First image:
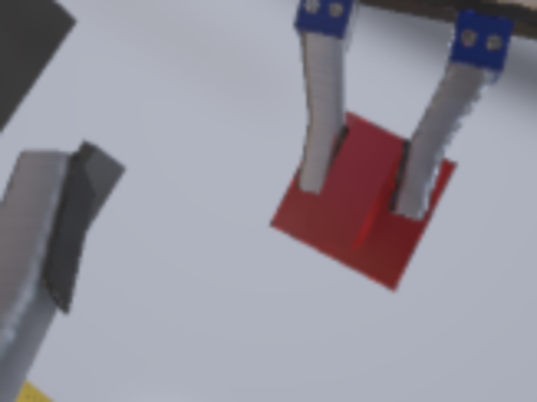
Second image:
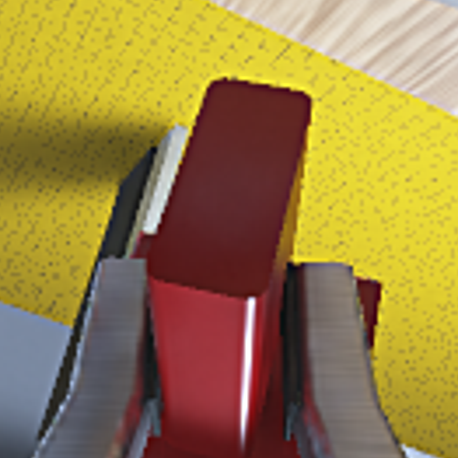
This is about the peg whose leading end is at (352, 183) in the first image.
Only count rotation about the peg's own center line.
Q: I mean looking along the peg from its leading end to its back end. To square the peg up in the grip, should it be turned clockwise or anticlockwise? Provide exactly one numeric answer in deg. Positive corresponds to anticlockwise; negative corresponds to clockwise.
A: 13
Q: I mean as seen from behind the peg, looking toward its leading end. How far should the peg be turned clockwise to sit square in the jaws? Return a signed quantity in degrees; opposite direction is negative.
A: 13
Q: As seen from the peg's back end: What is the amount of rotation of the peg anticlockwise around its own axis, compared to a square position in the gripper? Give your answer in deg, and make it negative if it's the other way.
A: 13
